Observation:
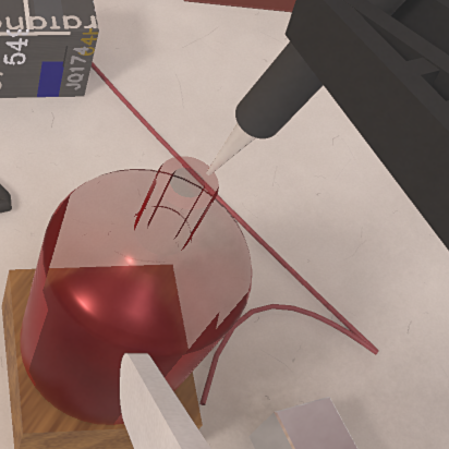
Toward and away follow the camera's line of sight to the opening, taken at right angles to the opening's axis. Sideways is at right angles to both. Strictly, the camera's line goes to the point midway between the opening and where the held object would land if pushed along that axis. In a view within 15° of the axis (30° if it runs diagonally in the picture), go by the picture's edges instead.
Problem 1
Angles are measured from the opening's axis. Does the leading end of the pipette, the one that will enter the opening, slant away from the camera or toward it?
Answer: away
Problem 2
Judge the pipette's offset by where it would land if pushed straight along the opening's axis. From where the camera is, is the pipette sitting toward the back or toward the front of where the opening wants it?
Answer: front
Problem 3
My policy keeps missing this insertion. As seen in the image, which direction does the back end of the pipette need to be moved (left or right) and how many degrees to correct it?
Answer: Left, 8 degrees
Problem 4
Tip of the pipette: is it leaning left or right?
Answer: Left.
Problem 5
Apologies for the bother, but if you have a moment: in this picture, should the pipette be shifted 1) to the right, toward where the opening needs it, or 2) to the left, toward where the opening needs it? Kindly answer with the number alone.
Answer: 2
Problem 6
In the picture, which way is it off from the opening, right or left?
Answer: right
